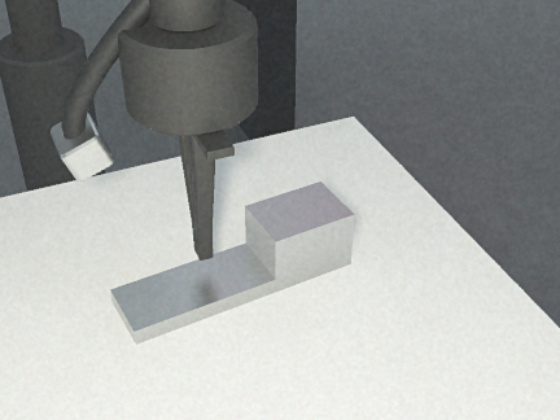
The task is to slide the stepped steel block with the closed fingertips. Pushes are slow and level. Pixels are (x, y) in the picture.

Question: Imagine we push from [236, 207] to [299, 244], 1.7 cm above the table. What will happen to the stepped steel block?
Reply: It slides, and turns clockwise by about 20° (seen from above).
